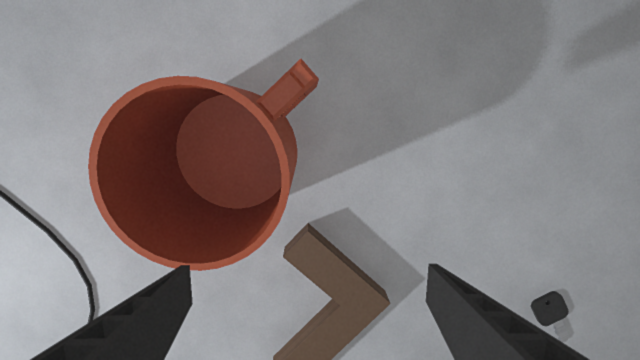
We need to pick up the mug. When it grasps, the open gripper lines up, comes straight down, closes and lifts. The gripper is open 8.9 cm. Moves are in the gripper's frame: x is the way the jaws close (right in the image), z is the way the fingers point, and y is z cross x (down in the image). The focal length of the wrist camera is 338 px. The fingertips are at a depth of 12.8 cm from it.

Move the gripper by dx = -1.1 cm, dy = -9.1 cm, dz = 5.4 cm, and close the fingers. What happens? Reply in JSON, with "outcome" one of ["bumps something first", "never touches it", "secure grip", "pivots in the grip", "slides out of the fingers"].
{"outcome": "slides out of the fingers"}

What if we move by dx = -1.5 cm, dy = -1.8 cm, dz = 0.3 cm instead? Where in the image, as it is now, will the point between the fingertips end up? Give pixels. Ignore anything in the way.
(270, 236)

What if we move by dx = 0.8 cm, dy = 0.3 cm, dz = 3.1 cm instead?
(327, 256)

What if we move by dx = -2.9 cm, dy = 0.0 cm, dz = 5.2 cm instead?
(255, 235)

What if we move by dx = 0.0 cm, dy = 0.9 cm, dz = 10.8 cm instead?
(310, 217)

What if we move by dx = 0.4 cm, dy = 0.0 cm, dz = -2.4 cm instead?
(323, 323)

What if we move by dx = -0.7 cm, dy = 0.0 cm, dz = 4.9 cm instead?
(296, 236)

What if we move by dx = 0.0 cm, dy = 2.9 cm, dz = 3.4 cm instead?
(310, 303)

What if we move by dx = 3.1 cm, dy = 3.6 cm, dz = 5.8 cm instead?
(363, 289)
